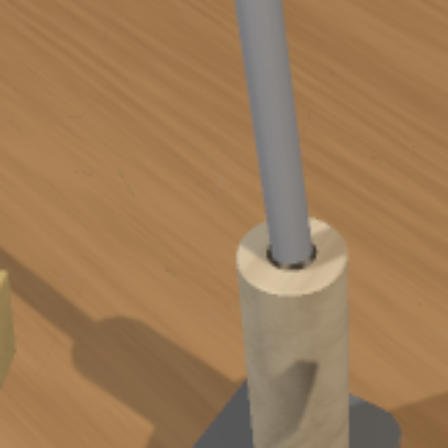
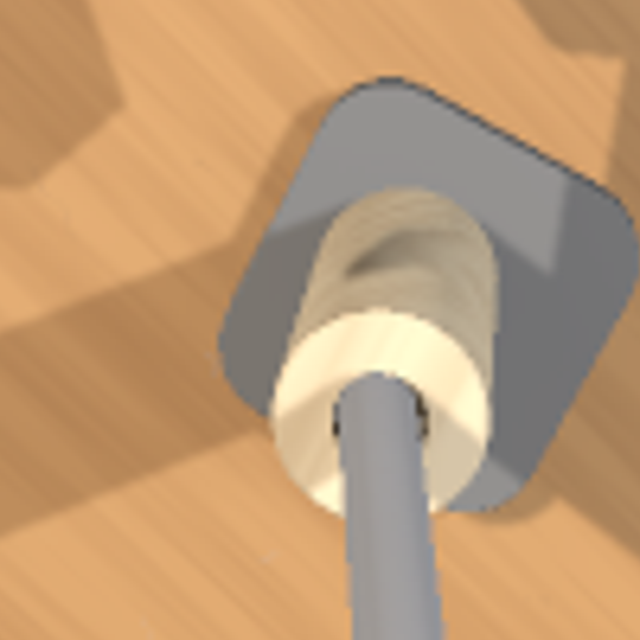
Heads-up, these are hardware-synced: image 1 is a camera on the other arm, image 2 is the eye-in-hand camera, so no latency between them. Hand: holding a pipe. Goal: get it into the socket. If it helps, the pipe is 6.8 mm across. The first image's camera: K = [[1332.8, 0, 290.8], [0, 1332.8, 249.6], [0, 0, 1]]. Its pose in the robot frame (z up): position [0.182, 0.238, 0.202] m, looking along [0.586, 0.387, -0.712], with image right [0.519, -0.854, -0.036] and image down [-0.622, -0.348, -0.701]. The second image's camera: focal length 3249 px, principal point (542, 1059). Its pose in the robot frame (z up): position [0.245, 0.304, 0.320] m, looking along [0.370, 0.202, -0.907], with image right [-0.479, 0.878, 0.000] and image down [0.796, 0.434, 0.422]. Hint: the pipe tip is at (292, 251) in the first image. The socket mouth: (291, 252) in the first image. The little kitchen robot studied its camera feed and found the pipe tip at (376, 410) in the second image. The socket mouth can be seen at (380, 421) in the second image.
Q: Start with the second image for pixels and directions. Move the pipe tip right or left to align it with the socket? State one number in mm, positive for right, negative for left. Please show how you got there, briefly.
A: Leading end at (376, 410), socket at (380, 421)
Gap along the axis ≈ 1.8 mm
Pushed straight in, it lands at (377, 405)
Its miss has a component of 2.3 px left
Scale that way ≈ 11.68 px/mm
Offset = 2.3 / 11.68 = 0.2 mm
Final answer: 0.2
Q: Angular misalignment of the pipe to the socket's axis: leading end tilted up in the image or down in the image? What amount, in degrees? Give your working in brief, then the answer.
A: Leading end at (376, 410)
30 mm back along its center line: (391, 558)
If it were straight, that would be at (358, 504)
The difference has a component of 55.1 px down in the image
At about 12.67 px/mm, that's 55.1 / 12.67 = 4.3 mm
Its tail end leans asin(4.3 / 30) = 8° that way, so its leading end points up in the image
Final answer: 8° up
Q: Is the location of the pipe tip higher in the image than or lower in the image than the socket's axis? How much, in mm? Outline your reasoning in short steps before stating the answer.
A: Leading end at (376, 410), socket at (380, 421)
Gap along the axis ≈ 1.8 mm
Pushed straight in, it lands at (377, 405)
Its miss has a component of 16.0 px up in the image
Scale that way ≈ 11.58 px/mm
Offset = 16.0 / 11.58 = 1.4 mm
Final answer: 1.4 mm higher
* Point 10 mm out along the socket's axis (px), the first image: (289, 209)
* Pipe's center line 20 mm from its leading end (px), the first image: (278, 149)
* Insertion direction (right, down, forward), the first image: [0.04, 0.70, 0.71]
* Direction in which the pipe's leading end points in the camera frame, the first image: [0.11, 0.80, 0.60]
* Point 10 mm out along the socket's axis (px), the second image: (374, 450)
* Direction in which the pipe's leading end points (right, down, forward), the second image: [-0.08, -0.55, 0.83]
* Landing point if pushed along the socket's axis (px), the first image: (292, 258)
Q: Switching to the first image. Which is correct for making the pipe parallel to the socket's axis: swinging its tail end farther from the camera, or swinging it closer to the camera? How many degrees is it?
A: 9° closer
